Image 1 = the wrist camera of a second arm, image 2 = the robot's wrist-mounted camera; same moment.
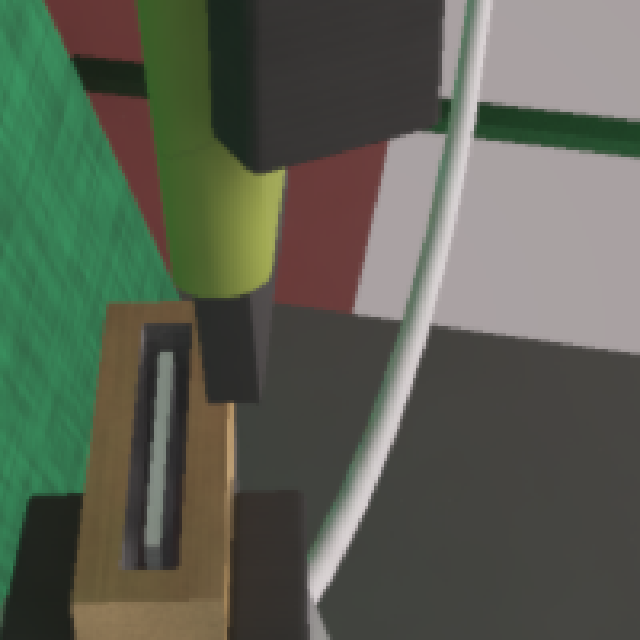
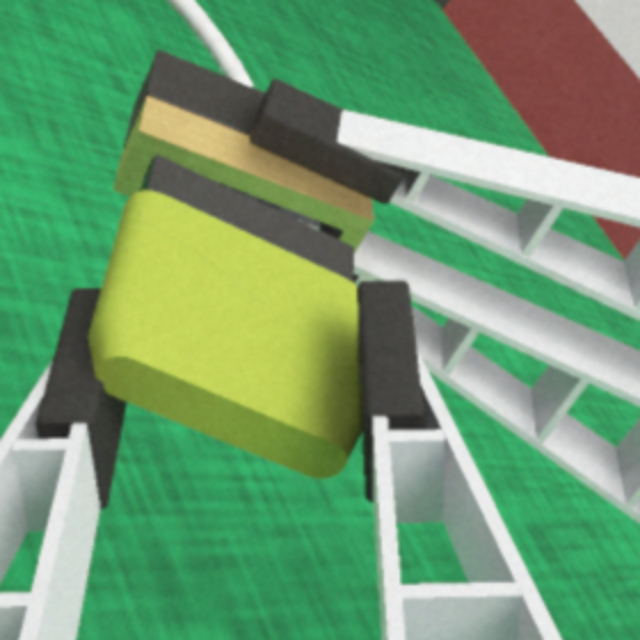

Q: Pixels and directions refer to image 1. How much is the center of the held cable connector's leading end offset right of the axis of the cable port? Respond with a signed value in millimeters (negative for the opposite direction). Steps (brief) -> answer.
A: Leading end at [251, 284], cable port at [159, 435]
Gap along the axis ≈ 15.2 mm
Pushed straight in, it lands at [255, 420]
Its miss has a component of 96.5 px right
Scale that way ≈ 10.95 px/mm
Offset = 96.5 / 10.95 = 8.8 mm
=> +8.8

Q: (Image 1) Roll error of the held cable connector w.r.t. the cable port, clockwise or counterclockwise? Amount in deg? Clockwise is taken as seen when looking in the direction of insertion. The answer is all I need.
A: clockwise, 4 deg

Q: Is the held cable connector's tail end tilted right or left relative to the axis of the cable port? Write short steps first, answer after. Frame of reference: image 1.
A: Leading end at [251, 284]
10 mm back along its center line: [241, 185]
If it were straight, that would be at [248, 186]
The difference has a component of 6.9 px left
At about 11.99 px/mm, that's 6.9 / 11.99 = 0.6 mm
Its tail end leans asin(0.6 / 10) = 3° that way, so its leading end points right
=> left

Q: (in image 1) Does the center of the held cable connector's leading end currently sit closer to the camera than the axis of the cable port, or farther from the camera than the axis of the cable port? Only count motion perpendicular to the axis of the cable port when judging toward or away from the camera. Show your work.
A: Image 1: leading end at [251, 284], cable port at [159, 435]
Image 2: leading end at [251, 210], cable port at [244, 205]
Let g be the gap along the axis, d the offset away from image 1's camera, and s the offset to the right in image 1
s ≈ 8.8 mm
In image 1 it looks 12.4 mm out along the axis: 0.77 g + 0.64 d - 0.02 s = 12.4
In image 2 it looks 1.1 mm across the axis (right is positive): -0.96 d + 0.28 s = 1.1
Solving: g = 15.2 mm, d = 1.4 mm
=> farther

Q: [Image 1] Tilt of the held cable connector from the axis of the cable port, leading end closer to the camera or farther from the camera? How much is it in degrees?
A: closer, 1 deg

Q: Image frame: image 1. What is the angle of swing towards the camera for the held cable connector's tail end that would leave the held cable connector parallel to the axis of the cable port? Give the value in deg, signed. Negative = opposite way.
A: +1

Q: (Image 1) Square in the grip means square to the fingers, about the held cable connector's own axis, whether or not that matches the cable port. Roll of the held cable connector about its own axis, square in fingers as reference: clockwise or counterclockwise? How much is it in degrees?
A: clockwise, 31 deg
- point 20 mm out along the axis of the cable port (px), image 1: [146, 253]
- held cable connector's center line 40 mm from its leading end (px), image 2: [227, 391]
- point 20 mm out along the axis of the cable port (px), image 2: [239, 275]
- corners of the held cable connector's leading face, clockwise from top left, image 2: [156, 152], [354, 245], [340, 264], [144, 173]
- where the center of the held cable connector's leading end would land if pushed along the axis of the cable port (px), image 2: [254, 160]

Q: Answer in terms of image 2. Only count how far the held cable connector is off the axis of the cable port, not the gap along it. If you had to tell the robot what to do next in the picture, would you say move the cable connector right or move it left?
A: I'd say move it left.

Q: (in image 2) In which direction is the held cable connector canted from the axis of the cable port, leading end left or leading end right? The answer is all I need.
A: right

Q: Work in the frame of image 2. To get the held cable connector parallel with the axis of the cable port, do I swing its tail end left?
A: no

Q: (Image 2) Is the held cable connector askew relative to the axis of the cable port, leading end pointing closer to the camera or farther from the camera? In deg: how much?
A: closer, 3 deg

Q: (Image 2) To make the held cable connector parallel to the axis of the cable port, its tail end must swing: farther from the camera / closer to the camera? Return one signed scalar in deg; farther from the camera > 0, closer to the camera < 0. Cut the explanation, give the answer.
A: -3
